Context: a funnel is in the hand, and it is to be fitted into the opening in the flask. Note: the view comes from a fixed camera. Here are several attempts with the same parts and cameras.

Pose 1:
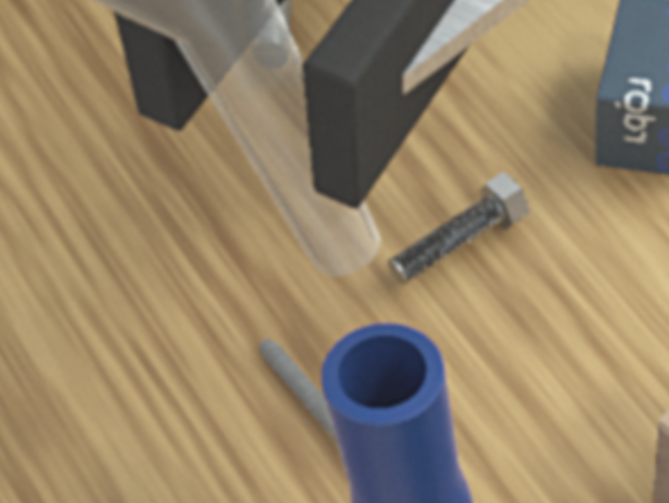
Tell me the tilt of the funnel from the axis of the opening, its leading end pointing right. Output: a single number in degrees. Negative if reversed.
12
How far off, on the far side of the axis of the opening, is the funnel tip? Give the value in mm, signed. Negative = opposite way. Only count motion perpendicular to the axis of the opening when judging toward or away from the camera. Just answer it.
1.1
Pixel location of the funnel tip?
(345, 249)
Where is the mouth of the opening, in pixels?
(382, 371)
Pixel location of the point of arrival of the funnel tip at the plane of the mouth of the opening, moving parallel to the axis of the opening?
(372, 367)
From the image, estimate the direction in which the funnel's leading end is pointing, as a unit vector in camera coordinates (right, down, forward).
[0.23, 0.55, 0.80]
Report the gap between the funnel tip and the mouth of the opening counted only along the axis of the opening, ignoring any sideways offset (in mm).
29.8 mm

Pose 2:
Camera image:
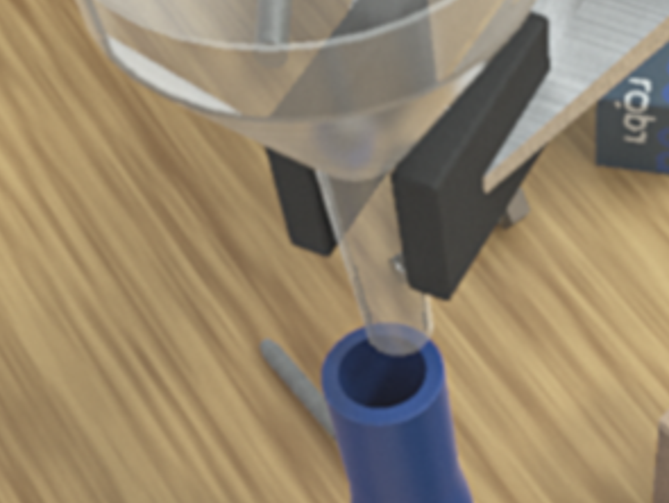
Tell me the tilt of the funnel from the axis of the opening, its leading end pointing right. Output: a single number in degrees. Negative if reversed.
1
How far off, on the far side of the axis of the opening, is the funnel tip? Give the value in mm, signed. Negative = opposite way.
1.6
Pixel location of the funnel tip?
(400, 327)
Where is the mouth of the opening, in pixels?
(382, 371)
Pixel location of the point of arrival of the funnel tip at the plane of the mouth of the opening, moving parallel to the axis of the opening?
(405, 359)
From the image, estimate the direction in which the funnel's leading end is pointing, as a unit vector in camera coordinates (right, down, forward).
[0.01, 0.48, 0.88]
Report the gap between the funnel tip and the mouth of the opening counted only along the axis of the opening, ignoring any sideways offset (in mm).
8.5 mm

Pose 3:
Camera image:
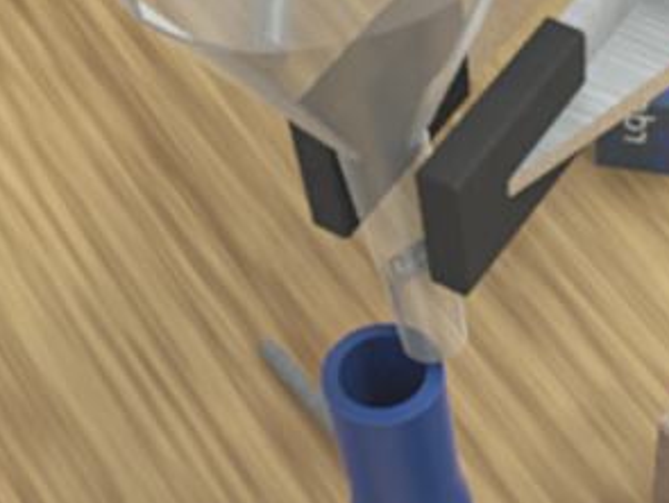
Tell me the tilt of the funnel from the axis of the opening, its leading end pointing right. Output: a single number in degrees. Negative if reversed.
4
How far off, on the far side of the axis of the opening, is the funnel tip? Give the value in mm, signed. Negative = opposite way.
3.2
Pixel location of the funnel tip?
(435, 339)
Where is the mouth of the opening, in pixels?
(382, 371)
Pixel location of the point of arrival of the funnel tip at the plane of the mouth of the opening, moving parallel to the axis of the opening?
(436, 345)
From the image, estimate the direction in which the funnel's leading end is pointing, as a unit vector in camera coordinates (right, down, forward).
[0.10, 0.60, 0.79]
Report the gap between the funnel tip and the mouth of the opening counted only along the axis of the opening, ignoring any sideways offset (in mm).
1.8 mm
